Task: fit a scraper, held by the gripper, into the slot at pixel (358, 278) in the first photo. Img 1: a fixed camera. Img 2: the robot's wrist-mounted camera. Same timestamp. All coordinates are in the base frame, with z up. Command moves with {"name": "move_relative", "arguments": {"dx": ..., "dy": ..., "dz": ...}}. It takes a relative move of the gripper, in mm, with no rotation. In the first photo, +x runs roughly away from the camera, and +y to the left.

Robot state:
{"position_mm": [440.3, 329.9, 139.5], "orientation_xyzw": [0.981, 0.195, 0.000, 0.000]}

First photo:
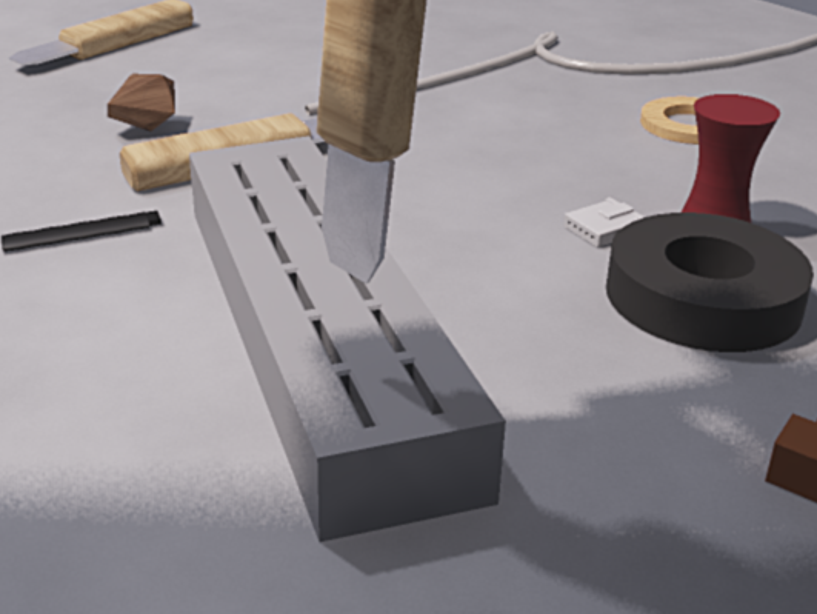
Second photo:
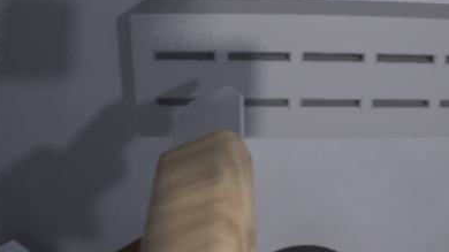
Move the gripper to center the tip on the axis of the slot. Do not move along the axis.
{"name": "move_relative", "arguments": {"dx": 42.6, "dy": 1.1, "dz": 0.0}}
